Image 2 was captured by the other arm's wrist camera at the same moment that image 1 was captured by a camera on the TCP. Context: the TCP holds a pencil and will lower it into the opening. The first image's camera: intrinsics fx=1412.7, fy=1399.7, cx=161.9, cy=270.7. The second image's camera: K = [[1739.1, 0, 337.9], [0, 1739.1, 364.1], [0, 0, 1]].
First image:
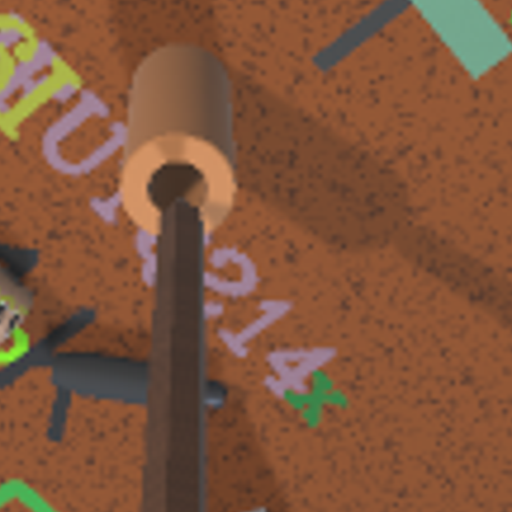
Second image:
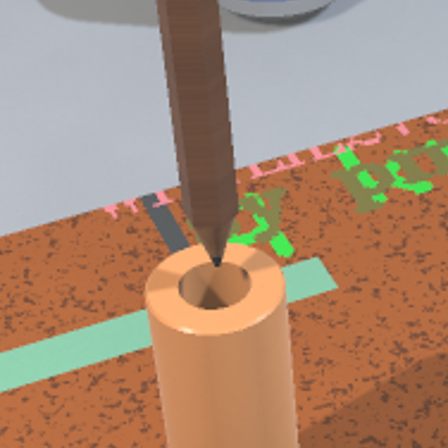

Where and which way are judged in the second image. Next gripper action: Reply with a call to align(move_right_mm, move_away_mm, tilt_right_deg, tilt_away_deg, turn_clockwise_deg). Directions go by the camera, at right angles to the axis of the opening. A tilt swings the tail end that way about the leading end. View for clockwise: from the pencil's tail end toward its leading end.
align(-0.7, -0.5, 0, 0, 0)
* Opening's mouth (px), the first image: [177, 189]
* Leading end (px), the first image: [182, 198]
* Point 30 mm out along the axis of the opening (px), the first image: [175, 273]
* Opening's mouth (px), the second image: [214, 285]
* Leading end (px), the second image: [217, 265]
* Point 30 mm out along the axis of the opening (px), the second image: [192, 96]
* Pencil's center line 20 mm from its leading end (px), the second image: [203, 141]
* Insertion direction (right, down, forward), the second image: [0.04, 0.73, 0.69]
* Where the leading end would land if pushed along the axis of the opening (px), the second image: [219, 282]
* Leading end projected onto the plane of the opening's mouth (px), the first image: [182, 191]
